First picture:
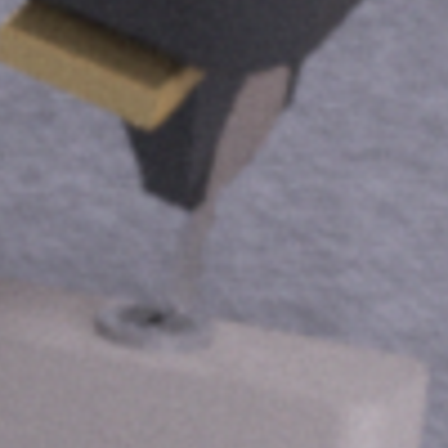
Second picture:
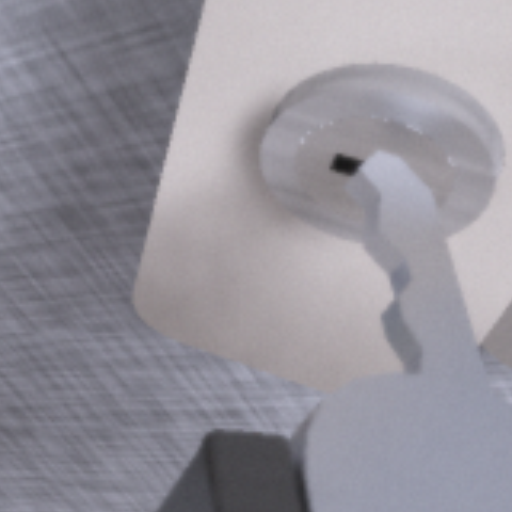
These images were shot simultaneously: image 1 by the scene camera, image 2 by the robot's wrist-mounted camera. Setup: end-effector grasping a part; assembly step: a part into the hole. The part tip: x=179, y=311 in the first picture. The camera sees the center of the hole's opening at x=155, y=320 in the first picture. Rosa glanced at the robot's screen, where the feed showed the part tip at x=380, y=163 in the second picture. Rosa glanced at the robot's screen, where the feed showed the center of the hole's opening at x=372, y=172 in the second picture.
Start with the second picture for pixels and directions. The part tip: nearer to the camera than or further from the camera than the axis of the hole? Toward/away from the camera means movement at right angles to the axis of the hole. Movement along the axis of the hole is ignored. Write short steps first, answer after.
The second picture: tip at x=380, y=163, hole at x=372, y=172
The first picture: tip at x=179, y=311, hole at x=155, y=320
Let g be the gap along the axis, d the offset away from the second picture's camera, and s the offset to the right in the second picture
s ≈ 0.3 mm
In the second picture it looks -0.8 mm out along the axis: 0.75 g + 0.66 d = -0.8
In the first picture it looks 3.4 mm across the axis (right is positive): -0.96 d - 0.28 s = 3.4
Solving: g = 2.1 mm, d = -3.6 mm
Final answer: nearer
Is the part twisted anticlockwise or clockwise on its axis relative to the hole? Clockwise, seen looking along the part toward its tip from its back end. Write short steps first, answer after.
Across its tip, its midline runs from x=373, y=172 to x=388, y=153
Matched to the hole, that would run from x=376, y=173 to x=384, y=153
So it's rolled about 18° clockwise
Final answer: clockwise
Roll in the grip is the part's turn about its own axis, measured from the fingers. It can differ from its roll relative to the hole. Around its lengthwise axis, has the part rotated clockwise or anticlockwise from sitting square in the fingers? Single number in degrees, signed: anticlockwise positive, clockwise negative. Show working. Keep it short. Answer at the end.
Across its tip, its midline runs from x=373, y=172 to x=388, y=153
Square in the fingers, that would run from x=376, y=173 to x=385, y=153
So it's rolled about 15° clockwise
Final answer: -15
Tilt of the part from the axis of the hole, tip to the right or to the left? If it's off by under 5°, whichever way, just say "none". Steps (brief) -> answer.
Tip at x=380, y=163
30 mm back along its center line: x=463, y=472
If it were straight, that would be at x=255, y=490
The difference has a component of 182.0 px to the right
At about 16.4 px/mm, that's 182.0 / 16.4 = 11.1 mm
Its back end leans asin(11.1 / 30) = 22° that way, so its tip points to the left
Final answer: left
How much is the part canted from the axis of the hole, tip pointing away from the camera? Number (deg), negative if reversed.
12
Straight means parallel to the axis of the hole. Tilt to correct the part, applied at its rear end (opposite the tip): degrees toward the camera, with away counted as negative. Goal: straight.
-12°
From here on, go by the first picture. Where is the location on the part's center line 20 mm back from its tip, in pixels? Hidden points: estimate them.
x=202, y=208
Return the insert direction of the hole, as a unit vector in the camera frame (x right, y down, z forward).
[-0.09, 0.98, 0.20]
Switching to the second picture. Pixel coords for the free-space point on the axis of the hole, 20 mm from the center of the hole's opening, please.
x=295, y=374
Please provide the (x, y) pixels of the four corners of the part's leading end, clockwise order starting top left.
x=377, y=150, x=399, y=157, x=383, y=175, x=362, y=169
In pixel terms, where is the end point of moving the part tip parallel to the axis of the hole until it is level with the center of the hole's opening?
x=388, y=143
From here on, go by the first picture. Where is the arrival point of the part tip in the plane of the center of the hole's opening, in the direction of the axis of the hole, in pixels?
x=177, y=324
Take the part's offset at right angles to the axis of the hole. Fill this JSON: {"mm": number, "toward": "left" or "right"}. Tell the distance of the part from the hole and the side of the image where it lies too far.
{"mm": 3.4, "toward": "right"}
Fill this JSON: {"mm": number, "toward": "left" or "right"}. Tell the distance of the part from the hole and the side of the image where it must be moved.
{"mm": 3.4, "toward": "left"}
